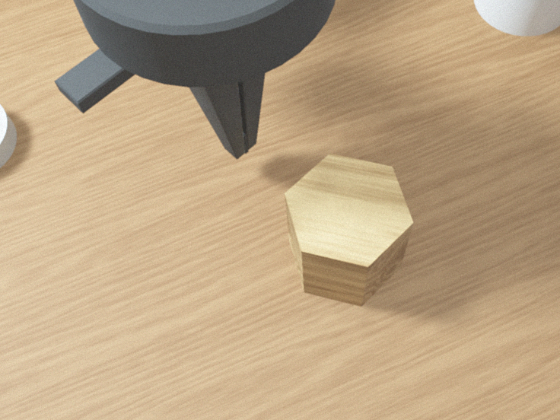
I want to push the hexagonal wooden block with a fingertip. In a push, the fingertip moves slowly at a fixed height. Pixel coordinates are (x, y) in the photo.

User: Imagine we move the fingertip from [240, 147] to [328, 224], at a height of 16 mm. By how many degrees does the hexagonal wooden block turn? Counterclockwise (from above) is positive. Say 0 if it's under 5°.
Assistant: 0
